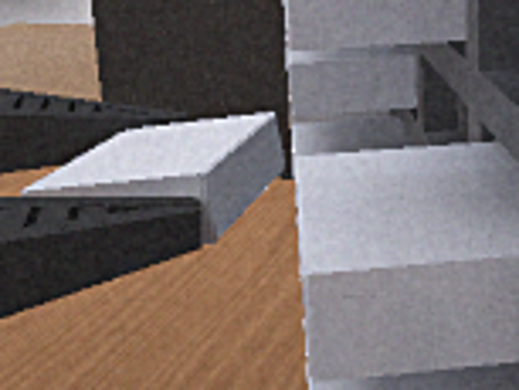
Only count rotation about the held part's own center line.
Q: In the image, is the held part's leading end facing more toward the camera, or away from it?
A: Toward
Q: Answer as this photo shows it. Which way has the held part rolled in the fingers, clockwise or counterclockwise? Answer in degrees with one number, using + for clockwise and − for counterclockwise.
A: 5
